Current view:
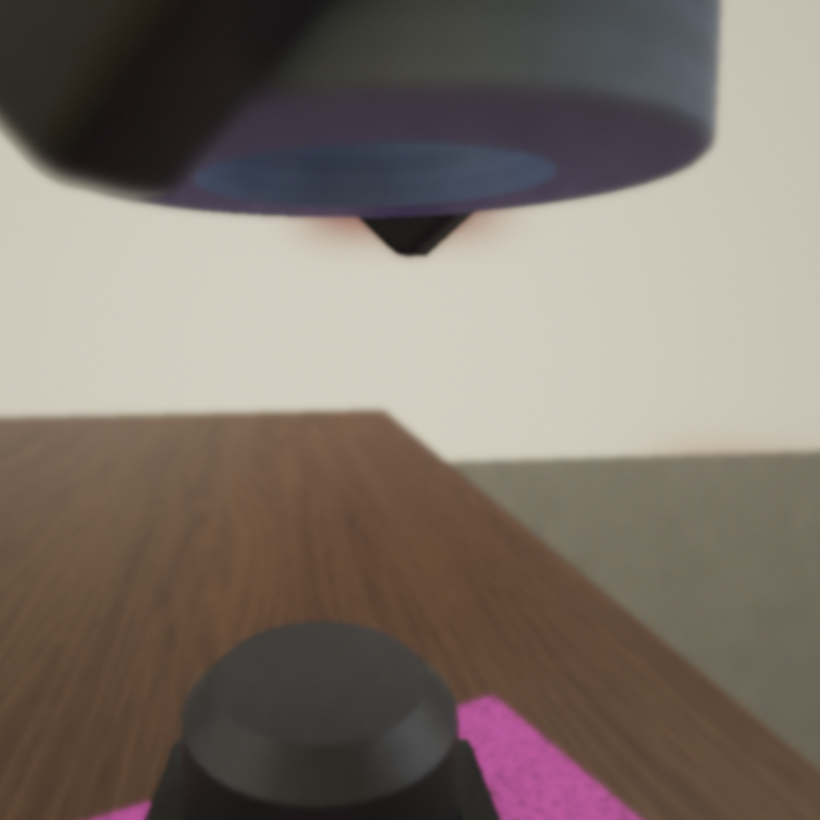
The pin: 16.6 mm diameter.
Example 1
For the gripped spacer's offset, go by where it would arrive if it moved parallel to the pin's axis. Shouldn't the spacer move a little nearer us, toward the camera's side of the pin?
No
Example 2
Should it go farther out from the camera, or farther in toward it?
Farther out from the camera, 1 mm.
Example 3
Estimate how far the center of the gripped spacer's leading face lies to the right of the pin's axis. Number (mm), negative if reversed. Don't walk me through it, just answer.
3
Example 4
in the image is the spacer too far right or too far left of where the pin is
too far right
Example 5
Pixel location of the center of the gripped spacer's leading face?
(371, 183)
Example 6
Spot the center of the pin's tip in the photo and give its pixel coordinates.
(319, 673)
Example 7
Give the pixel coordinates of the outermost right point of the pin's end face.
(426, 673)
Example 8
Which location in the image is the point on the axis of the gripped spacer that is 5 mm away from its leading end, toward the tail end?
(371, 89)
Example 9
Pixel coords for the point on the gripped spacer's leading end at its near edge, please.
(394, 91)
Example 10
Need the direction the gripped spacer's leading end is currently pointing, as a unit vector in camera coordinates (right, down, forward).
[0.01, 1.00, 0.09]
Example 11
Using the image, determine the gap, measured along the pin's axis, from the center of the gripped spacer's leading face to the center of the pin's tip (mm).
29 mm
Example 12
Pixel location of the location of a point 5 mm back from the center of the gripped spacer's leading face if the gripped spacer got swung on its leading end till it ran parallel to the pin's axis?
(371, 89)
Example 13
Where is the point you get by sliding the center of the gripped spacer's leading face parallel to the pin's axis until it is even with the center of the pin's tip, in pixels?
(374, 684)
